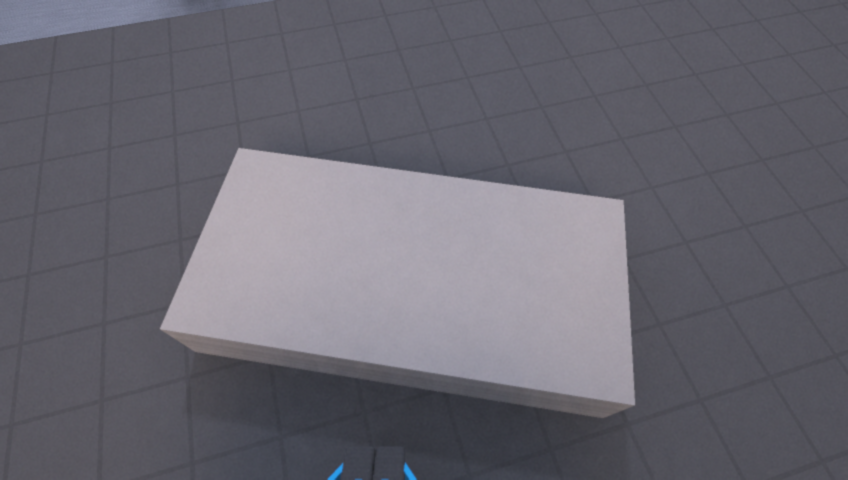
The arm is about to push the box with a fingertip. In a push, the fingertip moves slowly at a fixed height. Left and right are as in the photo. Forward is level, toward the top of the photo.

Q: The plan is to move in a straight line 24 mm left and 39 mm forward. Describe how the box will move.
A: It slides, and turns clockwise by about 15° (seen from above).

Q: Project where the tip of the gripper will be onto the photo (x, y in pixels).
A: (301, 313)

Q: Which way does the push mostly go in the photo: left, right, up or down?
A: up

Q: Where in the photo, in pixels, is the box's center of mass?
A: (410, 275)
